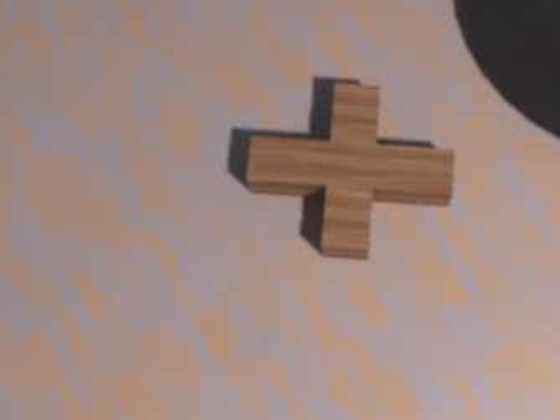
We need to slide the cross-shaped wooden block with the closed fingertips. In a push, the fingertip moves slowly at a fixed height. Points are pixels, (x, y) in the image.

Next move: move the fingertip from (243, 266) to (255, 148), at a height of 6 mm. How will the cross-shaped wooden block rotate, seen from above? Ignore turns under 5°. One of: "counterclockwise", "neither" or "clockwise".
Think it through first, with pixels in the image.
In the image, it goes mostly up.
The center of mass is at (351, 172).
The push's line passes left of the center of mass.
Pushing up, left of the center of mass, turns it clockwise.
Answer: clockwise
